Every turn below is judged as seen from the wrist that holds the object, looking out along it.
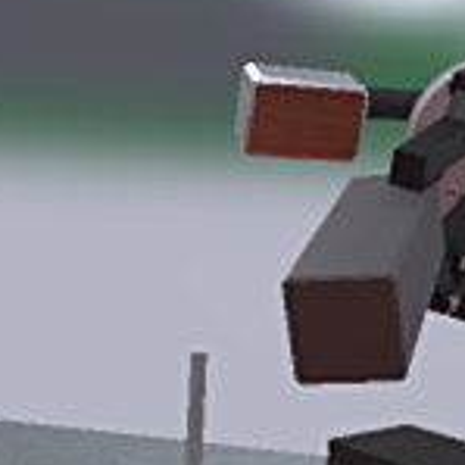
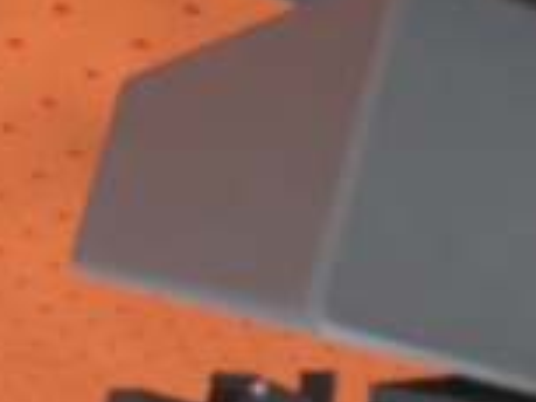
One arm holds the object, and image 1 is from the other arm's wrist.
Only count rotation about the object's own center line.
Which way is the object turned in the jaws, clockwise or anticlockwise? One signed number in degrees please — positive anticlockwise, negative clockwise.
-16
